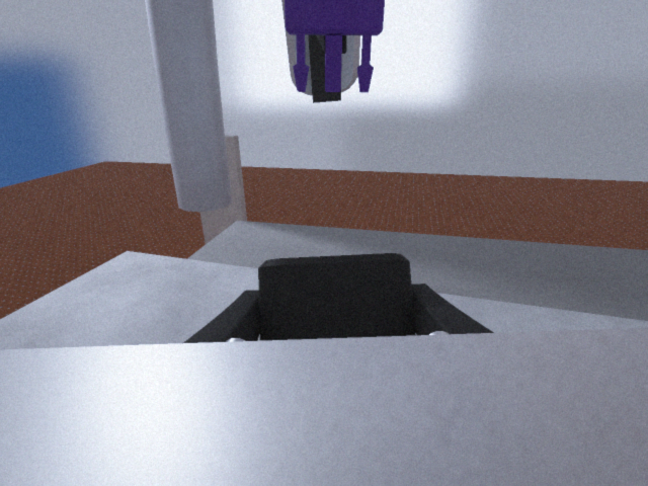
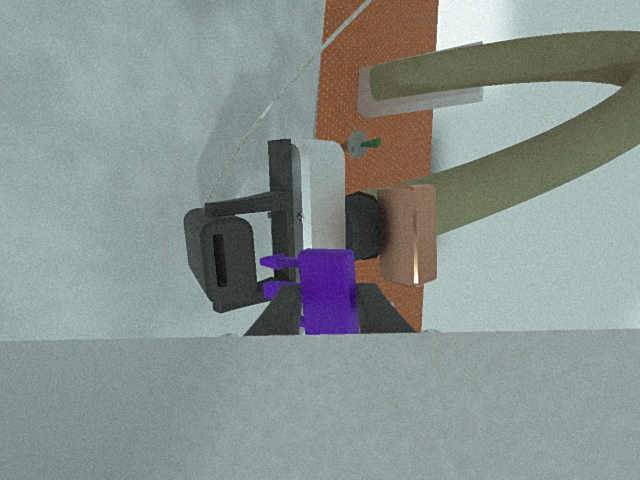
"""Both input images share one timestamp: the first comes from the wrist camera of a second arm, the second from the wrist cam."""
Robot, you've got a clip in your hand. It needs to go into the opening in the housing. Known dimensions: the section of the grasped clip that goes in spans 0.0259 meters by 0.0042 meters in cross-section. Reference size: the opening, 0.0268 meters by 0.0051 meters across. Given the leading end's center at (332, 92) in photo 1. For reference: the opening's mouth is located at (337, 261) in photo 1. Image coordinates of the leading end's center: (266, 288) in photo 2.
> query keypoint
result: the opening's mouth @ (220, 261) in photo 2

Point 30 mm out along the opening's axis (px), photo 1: (332, 171)
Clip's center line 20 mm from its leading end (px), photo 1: (334, 21)
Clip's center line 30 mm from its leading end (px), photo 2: (341, 296)
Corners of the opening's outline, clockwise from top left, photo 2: (212, 234), (222, 233), (227, 286), (217, 288)
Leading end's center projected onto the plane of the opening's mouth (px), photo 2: (229, 257)
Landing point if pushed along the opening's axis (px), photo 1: (342, 259)
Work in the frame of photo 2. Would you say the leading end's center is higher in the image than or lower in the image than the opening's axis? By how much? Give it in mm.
Higher, 1.4 mm
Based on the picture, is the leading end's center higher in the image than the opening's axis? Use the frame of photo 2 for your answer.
Yes
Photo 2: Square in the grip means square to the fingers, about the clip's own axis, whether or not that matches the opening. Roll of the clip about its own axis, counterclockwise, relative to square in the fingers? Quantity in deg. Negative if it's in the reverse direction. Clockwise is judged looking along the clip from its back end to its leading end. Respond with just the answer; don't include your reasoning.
+6
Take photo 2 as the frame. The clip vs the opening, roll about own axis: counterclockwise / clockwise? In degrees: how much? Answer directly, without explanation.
0 deg
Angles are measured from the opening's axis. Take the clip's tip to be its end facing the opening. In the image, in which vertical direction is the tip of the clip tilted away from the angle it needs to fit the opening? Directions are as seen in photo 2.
Down
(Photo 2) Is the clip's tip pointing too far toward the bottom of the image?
Yes
